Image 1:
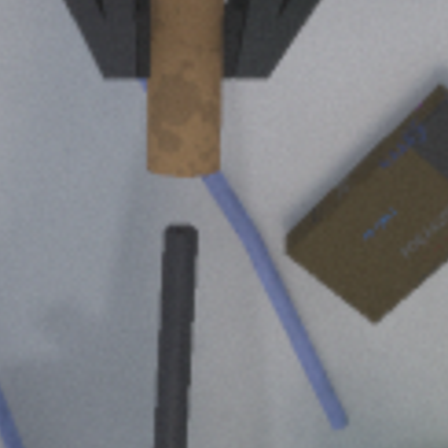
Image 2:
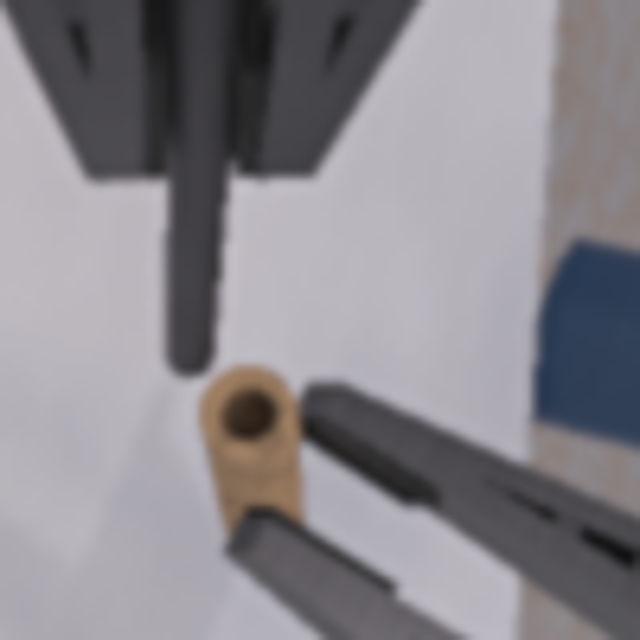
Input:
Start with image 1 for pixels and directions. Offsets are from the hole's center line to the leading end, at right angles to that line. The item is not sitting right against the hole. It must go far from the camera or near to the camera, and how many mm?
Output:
Near to the camera, by 5 mm.

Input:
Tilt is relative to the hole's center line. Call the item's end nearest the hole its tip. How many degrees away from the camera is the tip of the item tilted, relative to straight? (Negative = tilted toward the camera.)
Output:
4°

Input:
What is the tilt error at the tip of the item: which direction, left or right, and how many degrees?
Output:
Right, 2°

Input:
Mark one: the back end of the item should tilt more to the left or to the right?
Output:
right

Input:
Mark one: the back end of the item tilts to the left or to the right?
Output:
left
